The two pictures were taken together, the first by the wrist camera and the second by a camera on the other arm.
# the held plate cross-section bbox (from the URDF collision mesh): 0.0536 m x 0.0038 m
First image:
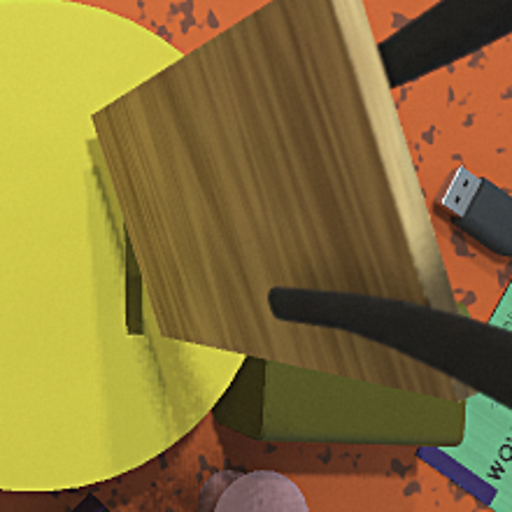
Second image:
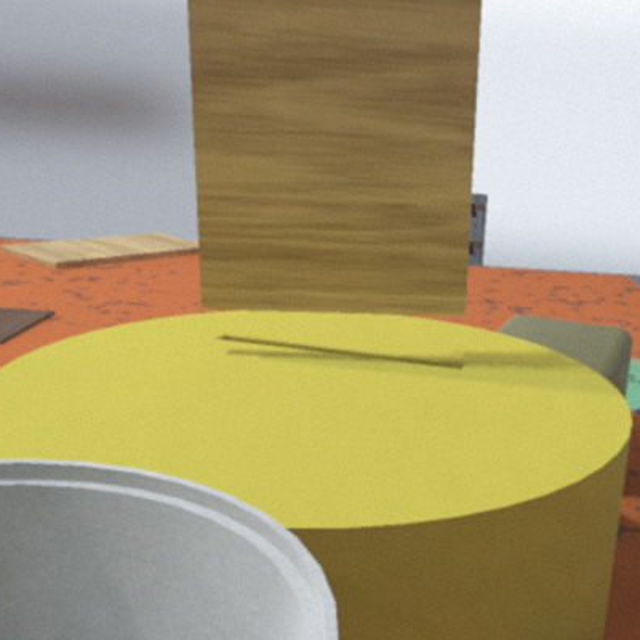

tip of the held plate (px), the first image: [133, 223]
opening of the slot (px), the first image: [133, 224]
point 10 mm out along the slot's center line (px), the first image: [148, 222]
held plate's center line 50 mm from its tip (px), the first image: [230, 208]
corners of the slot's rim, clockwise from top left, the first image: [123, 113], [140, 114], [143, 334], [126, 335]
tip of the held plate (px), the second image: [336, 311]
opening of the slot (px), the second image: [340, 351]
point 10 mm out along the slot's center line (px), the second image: [341, 305]
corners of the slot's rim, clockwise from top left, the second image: [217, 338], [226, 334], [464, 363], [460, 368]
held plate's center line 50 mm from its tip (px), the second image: [338, 56]
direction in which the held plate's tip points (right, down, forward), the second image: [-0.07, 0.94, 0.32]
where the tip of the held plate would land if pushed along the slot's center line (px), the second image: [335, 355]
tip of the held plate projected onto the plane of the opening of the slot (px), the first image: [119, 225]
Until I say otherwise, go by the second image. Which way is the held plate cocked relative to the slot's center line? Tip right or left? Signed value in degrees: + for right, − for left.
1
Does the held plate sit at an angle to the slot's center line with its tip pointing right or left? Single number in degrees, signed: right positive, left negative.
1
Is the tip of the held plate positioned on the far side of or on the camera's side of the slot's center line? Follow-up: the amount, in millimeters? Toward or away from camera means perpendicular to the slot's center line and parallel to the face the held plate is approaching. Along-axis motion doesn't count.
camera's side, 3.6 mm
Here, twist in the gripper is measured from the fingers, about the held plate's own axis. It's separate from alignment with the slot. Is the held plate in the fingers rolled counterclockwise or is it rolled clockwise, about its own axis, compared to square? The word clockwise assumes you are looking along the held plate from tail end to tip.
counterclockwise
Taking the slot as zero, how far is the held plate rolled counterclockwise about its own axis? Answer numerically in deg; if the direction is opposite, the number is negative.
17
